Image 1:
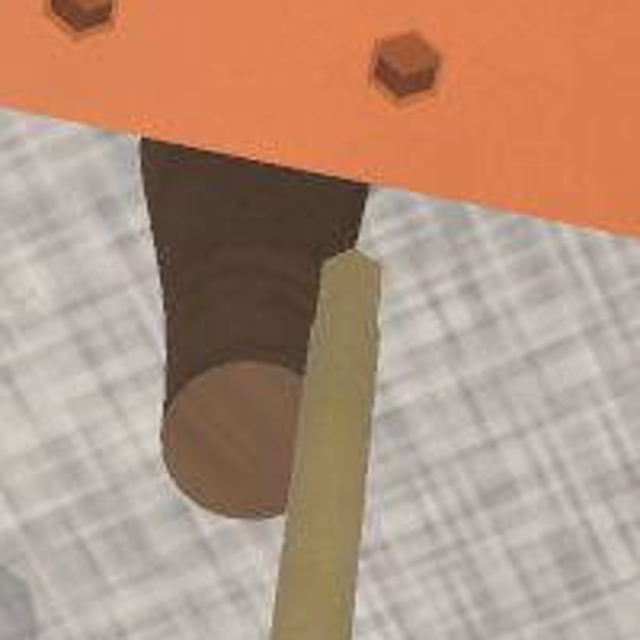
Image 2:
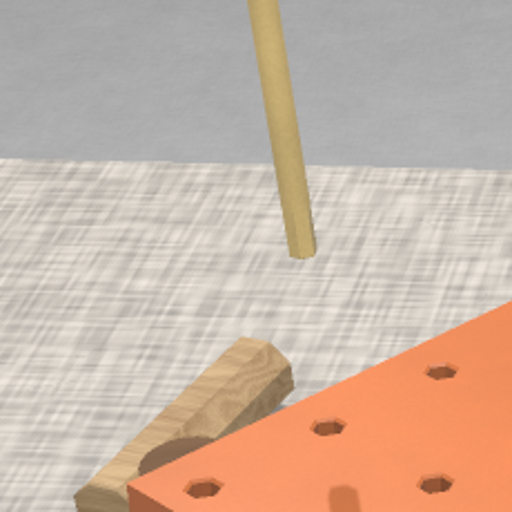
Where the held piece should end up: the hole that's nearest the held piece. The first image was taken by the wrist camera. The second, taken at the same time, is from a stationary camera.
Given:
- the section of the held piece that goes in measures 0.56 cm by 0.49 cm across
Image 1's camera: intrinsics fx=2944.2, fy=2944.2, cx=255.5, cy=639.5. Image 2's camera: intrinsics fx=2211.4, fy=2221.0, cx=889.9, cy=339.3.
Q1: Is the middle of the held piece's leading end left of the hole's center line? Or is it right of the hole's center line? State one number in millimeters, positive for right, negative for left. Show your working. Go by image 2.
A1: Tip at [303, 254], hole at [328, 426]
Gap along the axis ≈ 36.3 mm
Pushed straight in, it lands at [315, 413]
Its miss has a component of 11.6 px left
Scale that way ≈ 5.07 px/mm
Offset = 11.6 / 5.07 = 2.3 mm
So: -2.3
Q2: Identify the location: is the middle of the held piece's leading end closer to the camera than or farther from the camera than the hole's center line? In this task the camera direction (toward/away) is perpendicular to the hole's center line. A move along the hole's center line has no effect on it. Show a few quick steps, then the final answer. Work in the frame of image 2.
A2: Image 2: tip at [303, 254], hole at [328, 426]
Image 1: tip at [352, 275], hole at [406, 68]
Let g be the gap along the axis, d the offset away from image 2's camera, and s the offset to the right in image 2
s ≈ -2.3 mm
In image 2 it looks 33.9 mm out along the axis: 0.86 g + 0.51 d = 33.9
In image 1 it looks -2.0 mm across the axis (right is positive): -0.67 d - 0.74 s = -2.0
Solving: g = 36.1 mm, d = 5.5 mm
So: farther
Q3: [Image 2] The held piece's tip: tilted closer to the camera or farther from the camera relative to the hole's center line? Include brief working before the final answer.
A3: Tip at [303, 254]
30 mm back along its center line: [280, 110]
If it were straight, that would be at [293, 113]
The difference has a component of 3.5 px farther from the camera
At about 2.08 px/mm, that's 3.5 / 2.08 = 1.7 mm
Its rear end leans asin(1.7 / 30) = 3° that way, so its tip points closer to the camera
So: closer
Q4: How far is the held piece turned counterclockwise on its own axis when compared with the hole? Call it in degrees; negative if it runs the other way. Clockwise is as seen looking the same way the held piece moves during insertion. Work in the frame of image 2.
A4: 9
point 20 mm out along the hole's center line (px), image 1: [395, 145]
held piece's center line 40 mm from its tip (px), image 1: [321, 542]
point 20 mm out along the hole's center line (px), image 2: [322, 339]
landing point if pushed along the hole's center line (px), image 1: [376, 122]
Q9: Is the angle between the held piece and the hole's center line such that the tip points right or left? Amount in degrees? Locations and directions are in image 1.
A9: left, 1 degree
